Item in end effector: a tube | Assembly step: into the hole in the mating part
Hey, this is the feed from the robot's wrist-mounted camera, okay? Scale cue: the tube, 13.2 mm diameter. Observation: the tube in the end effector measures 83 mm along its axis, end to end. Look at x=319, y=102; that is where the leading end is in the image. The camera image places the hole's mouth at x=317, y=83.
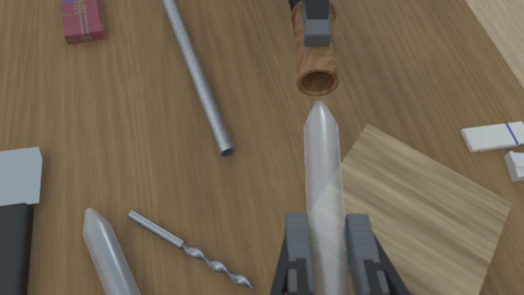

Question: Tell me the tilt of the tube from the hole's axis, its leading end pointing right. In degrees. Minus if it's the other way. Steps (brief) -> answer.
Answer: Leading end at x=319, y=102
50 mm back along its center line: x=326, y=219
If it were straight, that would be at x=326, y=219
The difference has a component of 0.3 px left
At about 2.92 px/mm, that's 0.3 / 2.92 = 0.1 mm
Its tail end leans asin(0.1 / 50) = 0° that way
=> 0
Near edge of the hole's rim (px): x=317, y=72
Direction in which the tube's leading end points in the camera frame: [0.02, -0.86, 0.51]
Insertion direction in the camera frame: [0.02, -0.86, 0.51]
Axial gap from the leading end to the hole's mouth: 10.1 mm
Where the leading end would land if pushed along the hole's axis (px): x=317, y=83
